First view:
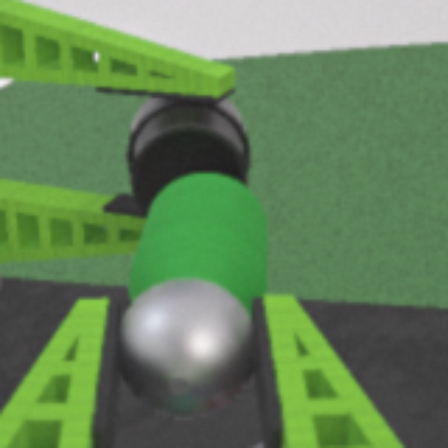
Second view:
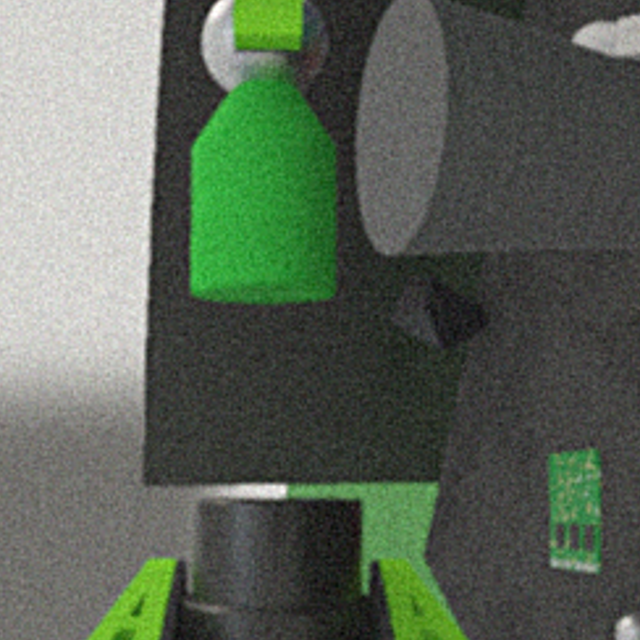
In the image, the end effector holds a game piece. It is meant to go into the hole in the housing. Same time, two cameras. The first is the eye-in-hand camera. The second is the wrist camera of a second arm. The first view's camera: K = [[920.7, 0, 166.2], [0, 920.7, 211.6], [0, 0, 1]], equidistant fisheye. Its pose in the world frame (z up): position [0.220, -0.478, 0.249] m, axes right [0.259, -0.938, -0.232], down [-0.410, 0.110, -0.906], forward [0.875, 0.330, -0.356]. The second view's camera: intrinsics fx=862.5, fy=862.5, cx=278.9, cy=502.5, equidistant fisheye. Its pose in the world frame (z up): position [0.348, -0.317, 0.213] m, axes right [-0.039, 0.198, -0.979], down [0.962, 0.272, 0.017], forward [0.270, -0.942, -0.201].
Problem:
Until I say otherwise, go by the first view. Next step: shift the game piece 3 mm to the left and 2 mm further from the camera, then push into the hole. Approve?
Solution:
Not yet. Swing the game piece's rear end 6° to the right, pivoting on its leading end. Then make that move, and slide it straight in.
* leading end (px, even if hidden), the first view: (207, 229)
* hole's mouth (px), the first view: (189, 181)
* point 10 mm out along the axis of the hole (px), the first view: (190, 200)
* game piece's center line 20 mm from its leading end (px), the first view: (197, 285)
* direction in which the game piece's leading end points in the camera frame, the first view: [0.11, -0.38, 0.92]
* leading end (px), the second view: (263, 295)
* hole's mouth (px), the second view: (277, 498)
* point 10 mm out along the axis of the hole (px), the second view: (277, 422)
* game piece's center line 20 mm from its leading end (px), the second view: (264, 156)
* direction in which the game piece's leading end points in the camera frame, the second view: [0.00, 0.99, 0.12]
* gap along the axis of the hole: 28 mm
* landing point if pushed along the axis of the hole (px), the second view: (263, 497)
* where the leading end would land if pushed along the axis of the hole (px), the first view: (203, 171)
